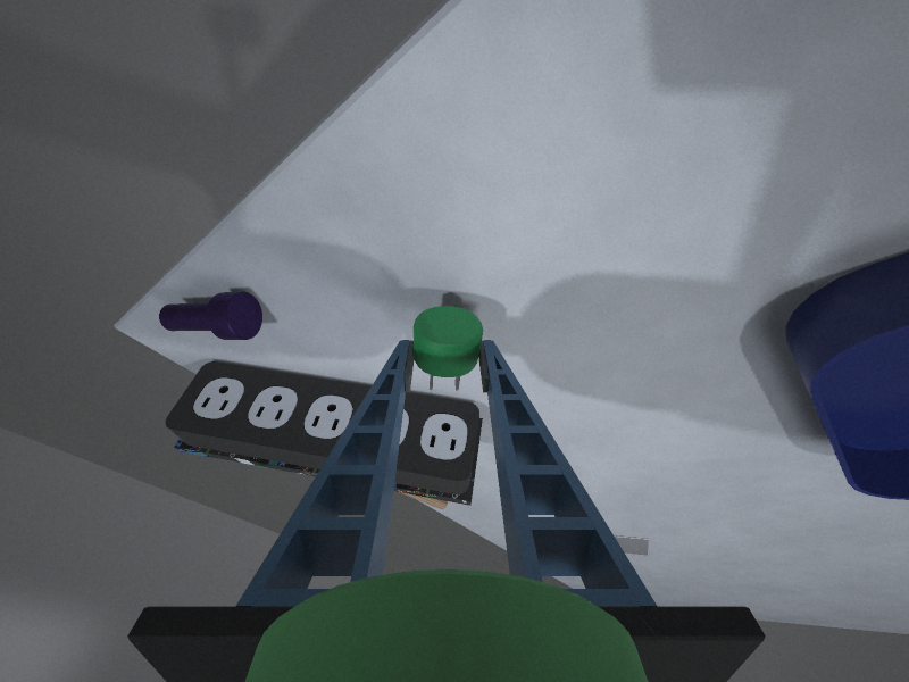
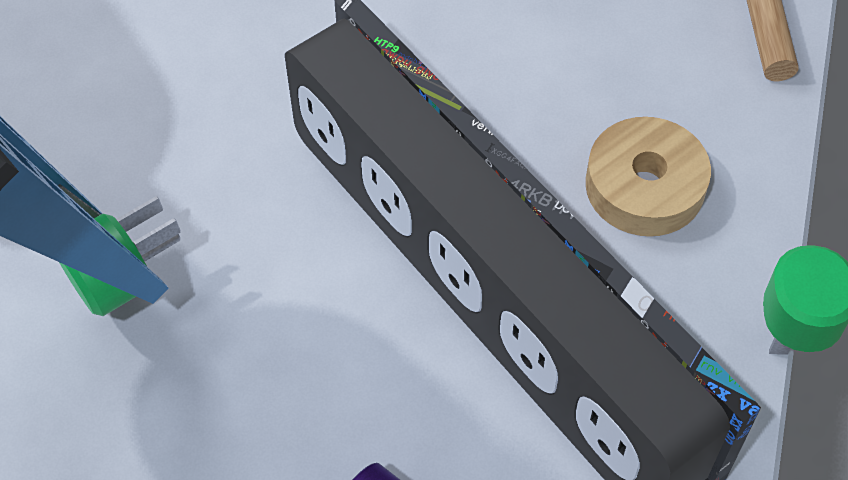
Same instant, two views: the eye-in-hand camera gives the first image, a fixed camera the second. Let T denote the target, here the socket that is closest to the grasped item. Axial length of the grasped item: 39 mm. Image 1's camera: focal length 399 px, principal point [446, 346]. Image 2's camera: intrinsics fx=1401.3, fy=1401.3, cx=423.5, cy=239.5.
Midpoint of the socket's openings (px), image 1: [444, 435]
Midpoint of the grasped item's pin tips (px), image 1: [443, 376]
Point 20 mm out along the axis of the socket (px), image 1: [444, 420]
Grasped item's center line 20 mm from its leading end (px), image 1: [446, 351]
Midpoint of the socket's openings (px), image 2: [321, 126]
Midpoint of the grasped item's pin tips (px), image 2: [173, 223]
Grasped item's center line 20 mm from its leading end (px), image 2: [121, 253]
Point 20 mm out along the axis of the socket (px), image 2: [274, 154]
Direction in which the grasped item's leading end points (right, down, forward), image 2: [0.81, -0.51, 0.28]
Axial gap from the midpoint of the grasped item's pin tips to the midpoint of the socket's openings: 62.8 mm
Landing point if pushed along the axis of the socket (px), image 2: [323, 130]
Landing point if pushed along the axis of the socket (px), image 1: [443, 432]

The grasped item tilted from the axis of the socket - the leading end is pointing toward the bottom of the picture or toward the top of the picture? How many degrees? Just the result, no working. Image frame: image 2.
1° down

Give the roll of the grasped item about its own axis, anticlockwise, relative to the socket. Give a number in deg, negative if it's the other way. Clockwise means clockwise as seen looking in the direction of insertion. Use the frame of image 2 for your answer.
10

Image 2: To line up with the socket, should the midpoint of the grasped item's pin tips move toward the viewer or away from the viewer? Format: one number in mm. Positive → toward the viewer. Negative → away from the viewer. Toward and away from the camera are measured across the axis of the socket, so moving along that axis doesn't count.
0.7

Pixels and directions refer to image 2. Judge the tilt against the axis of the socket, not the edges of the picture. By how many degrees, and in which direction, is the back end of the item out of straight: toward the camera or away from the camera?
2°, away from the camera

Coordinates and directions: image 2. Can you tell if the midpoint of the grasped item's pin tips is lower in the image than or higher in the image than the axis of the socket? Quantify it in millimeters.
1.7 mm lower

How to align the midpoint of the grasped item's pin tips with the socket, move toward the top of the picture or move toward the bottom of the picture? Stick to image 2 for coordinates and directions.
Up

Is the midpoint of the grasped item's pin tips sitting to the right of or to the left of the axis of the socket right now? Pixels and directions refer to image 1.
Left
